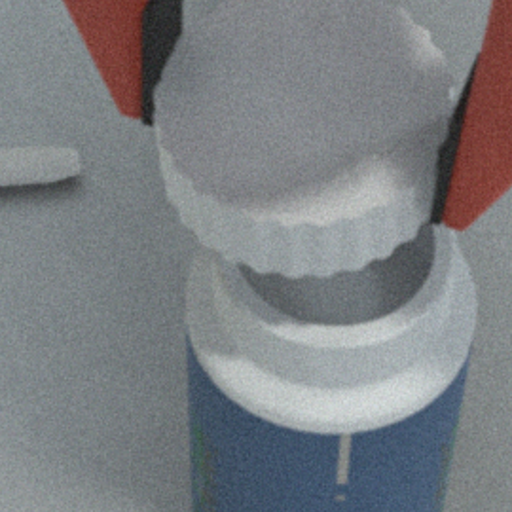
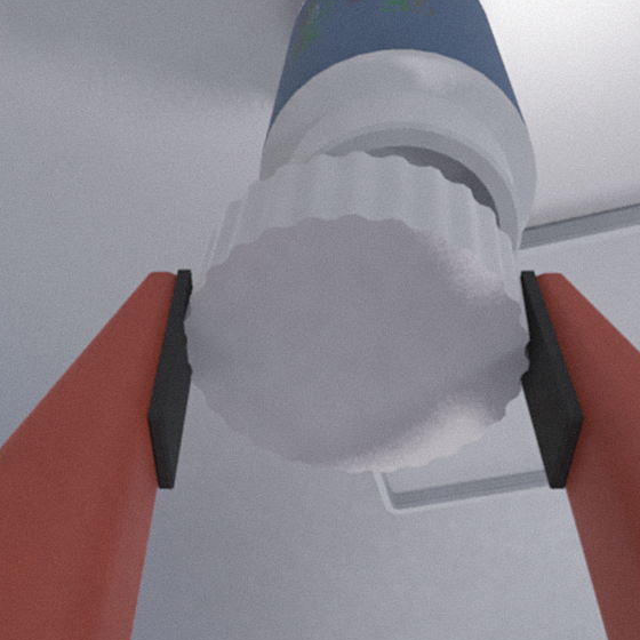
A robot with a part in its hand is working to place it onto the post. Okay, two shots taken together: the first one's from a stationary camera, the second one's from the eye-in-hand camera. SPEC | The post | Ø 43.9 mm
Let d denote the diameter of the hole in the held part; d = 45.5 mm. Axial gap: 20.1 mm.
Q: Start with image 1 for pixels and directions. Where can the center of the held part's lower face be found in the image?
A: [305, 154]
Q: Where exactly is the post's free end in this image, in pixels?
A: [334, 242]
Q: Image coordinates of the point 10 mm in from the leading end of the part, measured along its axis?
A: [304, 120]
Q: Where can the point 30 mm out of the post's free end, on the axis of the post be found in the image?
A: [342, 138]
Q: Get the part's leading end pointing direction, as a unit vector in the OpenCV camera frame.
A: [0.06, 0.50, 0.87]
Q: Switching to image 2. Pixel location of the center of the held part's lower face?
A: [358, 291]
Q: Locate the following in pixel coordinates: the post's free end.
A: [398, 238]
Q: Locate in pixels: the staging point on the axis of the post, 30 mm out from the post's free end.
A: [403, 340]
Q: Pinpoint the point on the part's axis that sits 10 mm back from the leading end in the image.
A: [355, 332]
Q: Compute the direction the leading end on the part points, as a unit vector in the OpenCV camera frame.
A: [0.08, -0.63, 0.77]
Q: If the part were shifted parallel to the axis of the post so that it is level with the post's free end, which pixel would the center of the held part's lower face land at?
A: [360, 228]
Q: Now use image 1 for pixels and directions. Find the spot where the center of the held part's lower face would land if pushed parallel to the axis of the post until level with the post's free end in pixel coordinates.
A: [302, 222]
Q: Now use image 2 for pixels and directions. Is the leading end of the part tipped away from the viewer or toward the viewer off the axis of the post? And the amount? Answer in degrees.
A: Toward, 4°
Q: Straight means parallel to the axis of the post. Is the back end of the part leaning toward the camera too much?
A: No
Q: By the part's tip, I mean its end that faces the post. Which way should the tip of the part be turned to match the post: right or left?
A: Left
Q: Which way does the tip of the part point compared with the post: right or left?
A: Right
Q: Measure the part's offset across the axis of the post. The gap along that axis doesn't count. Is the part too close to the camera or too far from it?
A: Too close
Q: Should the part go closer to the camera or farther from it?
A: Farther
